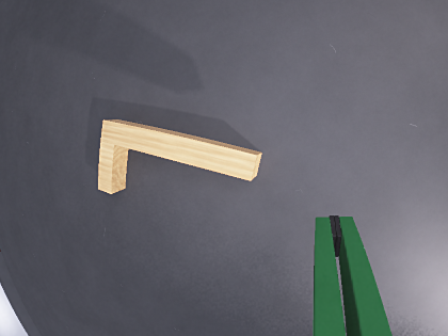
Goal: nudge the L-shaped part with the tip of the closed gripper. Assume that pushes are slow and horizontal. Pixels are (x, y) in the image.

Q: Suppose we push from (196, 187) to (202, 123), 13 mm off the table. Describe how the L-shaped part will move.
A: It slides, and turns counterclockwise by about 25° (seen from above).
